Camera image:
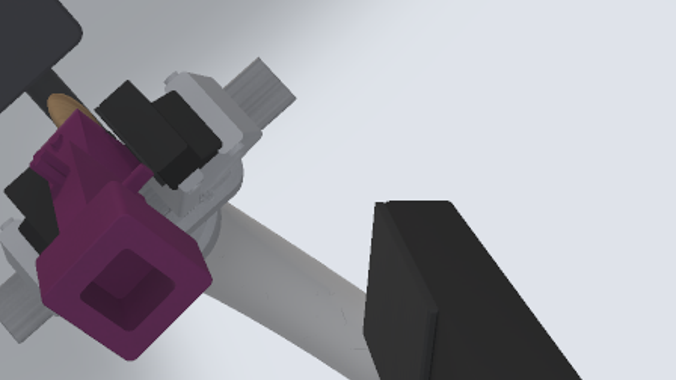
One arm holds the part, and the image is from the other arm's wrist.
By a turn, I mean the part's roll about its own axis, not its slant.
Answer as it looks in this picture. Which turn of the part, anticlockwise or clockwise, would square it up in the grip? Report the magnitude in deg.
clockwise, 10°
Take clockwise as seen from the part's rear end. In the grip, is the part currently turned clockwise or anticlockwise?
clockwise
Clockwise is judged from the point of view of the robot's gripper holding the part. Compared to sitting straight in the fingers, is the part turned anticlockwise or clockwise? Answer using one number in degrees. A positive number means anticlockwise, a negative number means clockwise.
-10
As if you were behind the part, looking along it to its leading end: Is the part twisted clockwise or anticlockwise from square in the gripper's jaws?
clockwise
